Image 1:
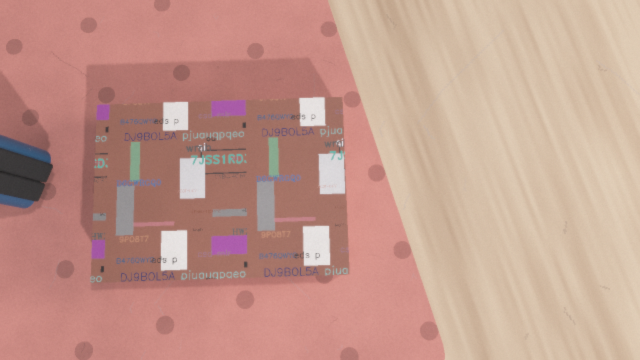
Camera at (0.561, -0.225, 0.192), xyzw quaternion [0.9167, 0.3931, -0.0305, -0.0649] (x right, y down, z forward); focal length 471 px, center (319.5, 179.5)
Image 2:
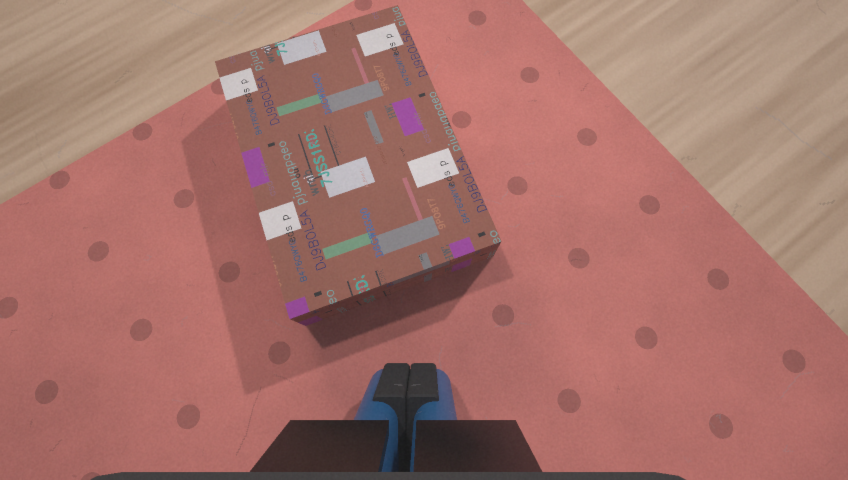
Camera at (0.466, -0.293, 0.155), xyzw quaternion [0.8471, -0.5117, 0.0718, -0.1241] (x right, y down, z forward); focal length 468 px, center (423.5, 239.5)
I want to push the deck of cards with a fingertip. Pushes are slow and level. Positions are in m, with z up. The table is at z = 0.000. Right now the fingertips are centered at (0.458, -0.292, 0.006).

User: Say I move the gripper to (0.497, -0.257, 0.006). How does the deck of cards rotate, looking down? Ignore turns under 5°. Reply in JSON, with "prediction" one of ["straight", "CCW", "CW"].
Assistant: {"prediction": "straight"}
